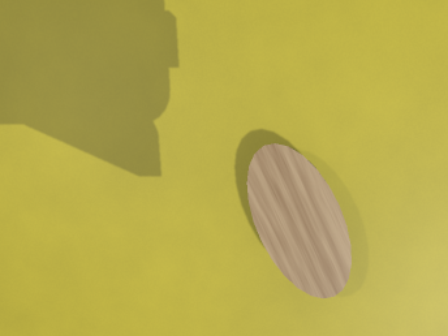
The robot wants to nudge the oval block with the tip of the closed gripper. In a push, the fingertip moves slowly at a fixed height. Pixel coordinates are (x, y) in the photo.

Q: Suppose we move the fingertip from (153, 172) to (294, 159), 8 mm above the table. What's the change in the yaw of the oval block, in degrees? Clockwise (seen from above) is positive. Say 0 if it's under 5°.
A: 32
